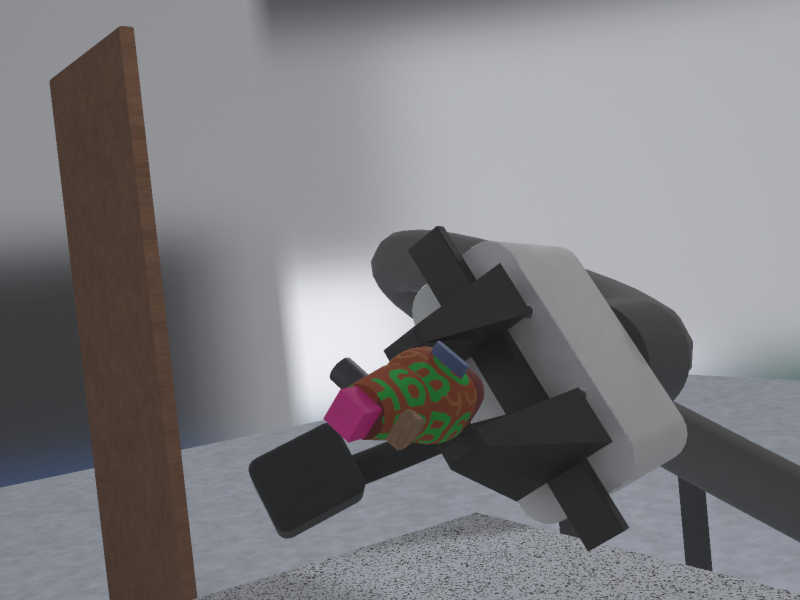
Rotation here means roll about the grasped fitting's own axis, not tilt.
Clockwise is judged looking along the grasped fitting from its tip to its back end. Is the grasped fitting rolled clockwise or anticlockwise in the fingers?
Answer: anticlockwise
